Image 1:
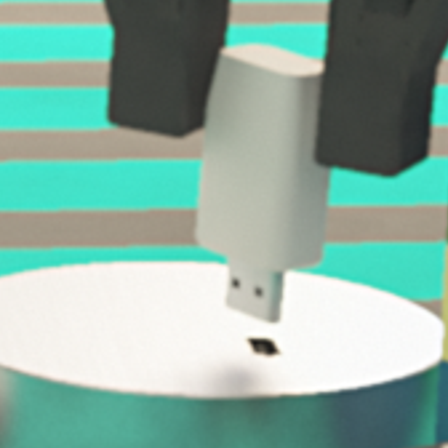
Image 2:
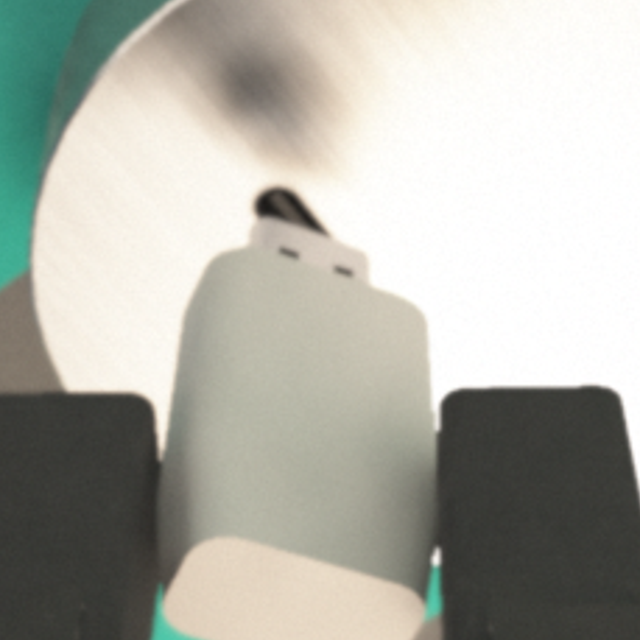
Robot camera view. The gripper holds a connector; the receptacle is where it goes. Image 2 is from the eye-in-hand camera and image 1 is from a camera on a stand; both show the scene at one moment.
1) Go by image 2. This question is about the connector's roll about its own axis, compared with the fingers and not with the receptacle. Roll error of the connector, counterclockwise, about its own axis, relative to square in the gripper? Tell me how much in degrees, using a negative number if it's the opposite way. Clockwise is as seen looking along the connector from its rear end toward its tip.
-23.7
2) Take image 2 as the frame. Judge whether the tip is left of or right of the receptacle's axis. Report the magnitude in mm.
right, 0.5 mm
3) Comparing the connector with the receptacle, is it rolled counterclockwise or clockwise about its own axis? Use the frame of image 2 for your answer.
counterclockwise
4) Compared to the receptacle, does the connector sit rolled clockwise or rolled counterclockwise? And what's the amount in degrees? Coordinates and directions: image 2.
counterclockwise, 35.2°
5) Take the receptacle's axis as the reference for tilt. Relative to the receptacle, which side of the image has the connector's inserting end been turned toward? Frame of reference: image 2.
Right
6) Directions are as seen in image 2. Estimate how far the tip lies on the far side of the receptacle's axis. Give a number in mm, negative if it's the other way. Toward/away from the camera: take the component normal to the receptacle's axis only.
-2.2
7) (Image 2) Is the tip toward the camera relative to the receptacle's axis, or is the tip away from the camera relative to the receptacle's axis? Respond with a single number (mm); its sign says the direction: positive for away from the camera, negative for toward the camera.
-2.2
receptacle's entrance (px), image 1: (263, 346)
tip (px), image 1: (252, 315)
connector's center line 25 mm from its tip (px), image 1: (273, 91)
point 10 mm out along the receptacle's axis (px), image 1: (267, 257)
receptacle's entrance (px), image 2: (301, 234)
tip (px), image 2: (309, 245)
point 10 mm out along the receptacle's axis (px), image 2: (305, 337)
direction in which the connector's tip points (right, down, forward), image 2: [-0.02, -0.48, 0.88]
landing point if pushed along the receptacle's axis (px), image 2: (308, 207)
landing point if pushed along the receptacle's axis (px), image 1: (251, 350)
